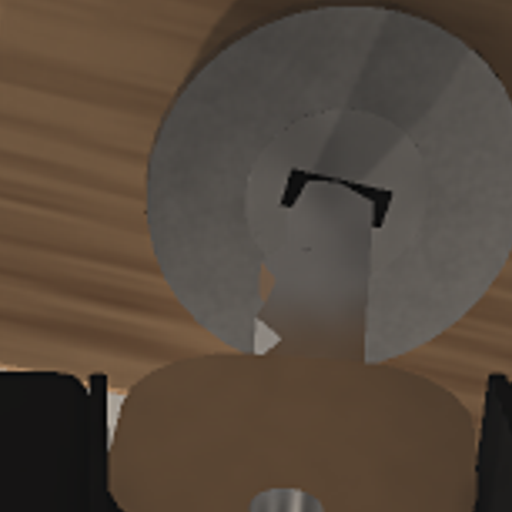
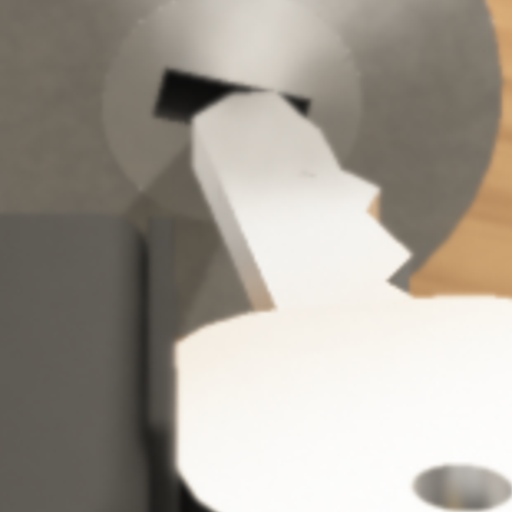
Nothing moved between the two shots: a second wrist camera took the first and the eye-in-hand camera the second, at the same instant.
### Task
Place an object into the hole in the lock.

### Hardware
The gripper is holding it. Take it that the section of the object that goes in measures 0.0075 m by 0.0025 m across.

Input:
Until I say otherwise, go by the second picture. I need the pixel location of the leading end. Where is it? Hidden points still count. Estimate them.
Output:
[254, 115]
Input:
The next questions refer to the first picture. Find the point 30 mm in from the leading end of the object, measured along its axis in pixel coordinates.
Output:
[297, 411]
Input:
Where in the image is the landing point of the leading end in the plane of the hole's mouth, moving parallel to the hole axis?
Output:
[321, 195]
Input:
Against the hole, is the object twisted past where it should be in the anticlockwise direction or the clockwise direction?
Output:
anticlockwise
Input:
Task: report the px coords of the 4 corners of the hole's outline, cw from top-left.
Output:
[291, 168], [393, 191], [380, 228], [280, 205]
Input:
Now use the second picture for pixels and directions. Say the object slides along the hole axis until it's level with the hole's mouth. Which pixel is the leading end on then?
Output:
[253, 112]
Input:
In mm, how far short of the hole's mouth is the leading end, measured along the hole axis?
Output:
0 mm
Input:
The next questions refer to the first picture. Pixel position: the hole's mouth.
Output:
[336, 198]
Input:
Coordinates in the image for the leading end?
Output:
[321, 197]
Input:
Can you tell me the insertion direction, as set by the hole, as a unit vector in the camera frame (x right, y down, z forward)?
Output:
[0.00, -0.55, 0.83]
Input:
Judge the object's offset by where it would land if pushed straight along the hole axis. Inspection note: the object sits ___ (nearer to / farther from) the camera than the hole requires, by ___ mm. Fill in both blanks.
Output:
Nearer to, 1 mm
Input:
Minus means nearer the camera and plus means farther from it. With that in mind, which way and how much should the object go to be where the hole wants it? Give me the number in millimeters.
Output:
+1 mm
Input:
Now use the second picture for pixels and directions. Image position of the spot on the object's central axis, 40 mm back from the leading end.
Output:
[440, 489]
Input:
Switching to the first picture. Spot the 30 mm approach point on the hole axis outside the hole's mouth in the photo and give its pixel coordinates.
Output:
[394, 383]
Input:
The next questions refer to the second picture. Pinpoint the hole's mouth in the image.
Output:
[231, 108]
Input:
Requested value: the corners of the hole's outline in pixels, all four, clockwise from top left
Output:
[165, 66], [312, 99], [297, 148], [151, 116]
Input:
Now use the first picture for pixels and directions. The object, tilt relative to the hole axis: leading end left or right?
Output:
Right
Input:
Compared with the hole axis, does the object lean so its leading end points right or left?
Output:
Right
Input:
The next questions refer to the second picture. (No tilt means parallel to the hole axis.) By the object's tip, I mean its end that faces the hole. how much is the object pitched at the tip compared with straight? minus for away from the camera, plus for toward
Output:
-3.4°
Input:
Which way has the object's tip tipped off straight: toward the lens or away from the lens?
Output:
Away from the lens, by 3.4°.
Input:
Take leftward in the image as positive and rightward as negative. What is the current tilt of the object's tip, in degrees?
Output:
9.0°
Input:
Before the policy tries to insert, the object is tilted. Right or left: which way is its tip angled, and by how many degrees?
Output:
Left, 9.0 degrees
